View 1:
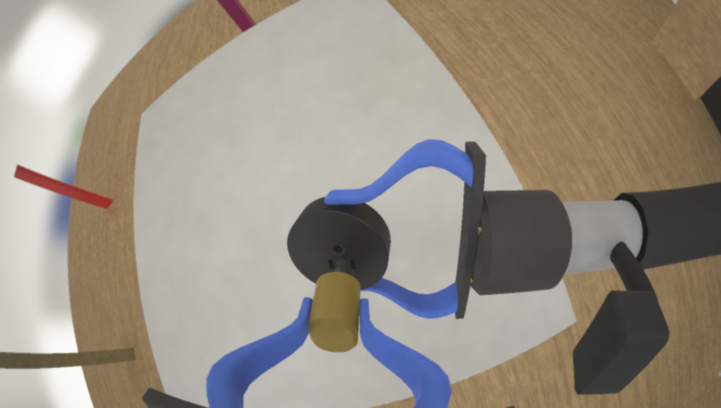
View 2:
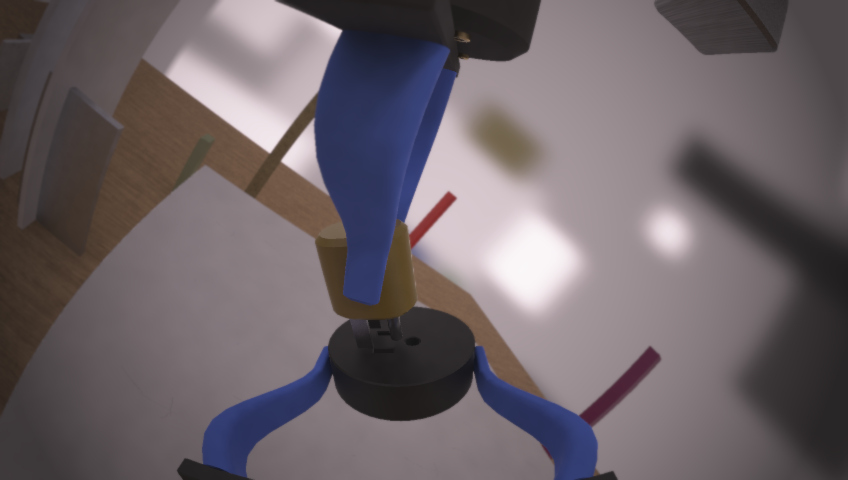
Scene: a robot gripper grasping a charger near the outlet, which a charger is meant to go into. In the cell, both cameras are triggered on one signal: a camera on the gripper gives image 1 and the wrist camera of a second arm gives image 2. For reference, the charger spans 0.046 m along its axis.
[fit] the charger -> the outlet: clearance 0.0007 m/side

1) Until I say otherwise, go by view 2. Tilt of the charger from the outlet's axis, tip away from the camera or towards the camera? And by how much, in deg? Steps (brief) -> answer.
Tip at (382, 337)
10 mm back along its center line: (378, 317)
If it were straight, that would be at (380, 315)
The difference has a component of 1.3 px towards the camera
At about 1.22 px/mm, that's 1.3 / 1.22 = 1.1 mm
Its tail end leans asin(1.1 / 10) = 6° that way, so its tip points away from the camera
So: Away, 6°
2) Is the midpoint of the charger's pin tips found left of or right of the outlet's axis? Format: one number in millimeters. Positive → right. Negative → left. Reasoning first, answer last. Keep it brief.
Tip at (382, 337), outlet at (397, 341)
Gap along the axis ≈ 2.0 mm
Pushed straight in, it lands at (383, 341)
Its miss has a component of 14.6 px left
Scale that way ≈ 2.5 px/mm
Offset = 14.6 / 2.5 = 5.8 mm
So: -5.8
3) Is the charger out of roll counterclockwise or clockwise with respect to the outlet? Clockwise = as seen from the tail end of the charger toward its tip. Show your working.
Across its tip, its midline runs from (363, 337) to (402, 337)
Matched to the outlet, that would run from (362, 339) to (403, 335)
So it's rolled about 9° clockwise
So: Clockwise
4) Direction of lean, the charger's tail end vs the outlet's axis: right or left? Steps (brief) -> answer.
Tip at (382, 337)
10 mm back along its center line: (378, 317)
If it were straight, that would be at (380, 315)
The difference has a component of 2.8 px left
At about 2.61 px/mm, that's 2.8 / 2.61 = 1.1 mm
Its tail end leans asin(1.1 / 10) = 6° that way, so its tip points right
So: Left
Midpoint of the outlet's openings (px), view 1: (340, 258)
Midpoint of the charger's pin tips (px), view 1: (341, 268)
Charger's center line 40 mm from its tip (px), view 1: (334, 328)
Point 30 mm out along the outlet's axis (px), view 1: (326, 297)
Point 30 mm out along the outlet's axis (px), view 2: (393, 271)
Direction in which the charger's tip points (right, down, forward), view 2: [0.11, 0.92, 0.36]
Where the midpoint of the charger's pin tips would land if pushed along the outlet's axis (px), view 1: (342, 266)
